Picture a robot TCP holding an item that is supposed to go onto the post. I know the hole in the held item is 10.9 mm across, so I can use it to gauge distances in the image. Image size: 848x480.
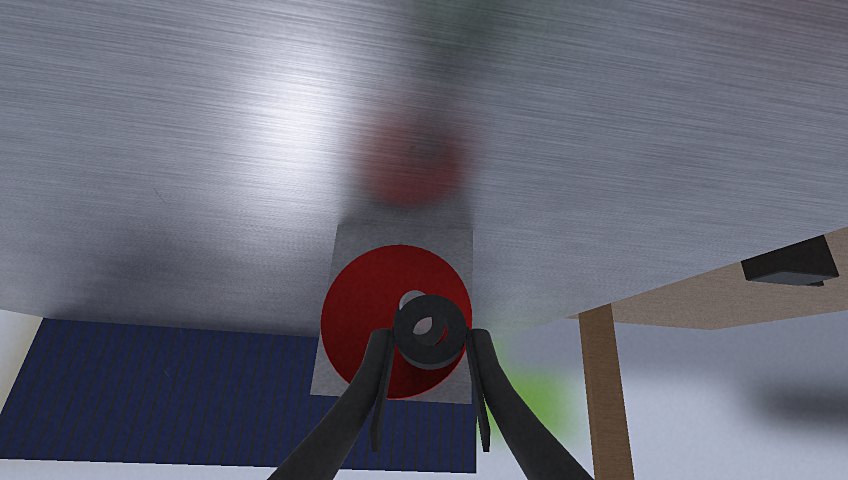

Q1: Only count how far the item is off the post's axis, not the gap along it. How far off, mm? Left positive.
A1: -5.4 mm
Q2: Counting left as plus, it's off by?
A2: -5.4 mm
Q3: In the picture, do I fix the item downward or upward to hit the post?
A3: Fix it upward in the picture.
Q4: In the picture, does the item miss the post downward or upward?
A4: It misses downward in the picture.
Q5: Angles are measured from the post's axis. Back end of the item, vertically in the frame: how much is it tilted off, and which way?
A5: 13.9°, up
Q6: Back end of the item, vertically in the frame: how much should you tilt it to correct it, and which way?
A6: 13.9°, down
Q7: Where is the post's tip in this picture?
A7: [414, 304]
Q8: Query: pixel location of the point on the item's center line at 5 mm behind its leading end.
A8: [430, 327]
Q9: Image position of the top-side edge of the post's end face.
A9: [414, 293]
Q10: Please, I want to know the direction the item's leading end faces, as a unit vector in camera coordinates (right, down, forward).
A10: [0.02, 0.60, 0.80]
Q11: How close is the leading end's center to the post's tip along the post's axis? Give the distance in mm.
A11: Unclear when looking along the axis: roughly 0 to 12 mm. A look from the side would help.
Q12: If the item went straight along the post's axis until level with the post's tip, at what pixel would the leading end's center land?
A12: [430, 335]
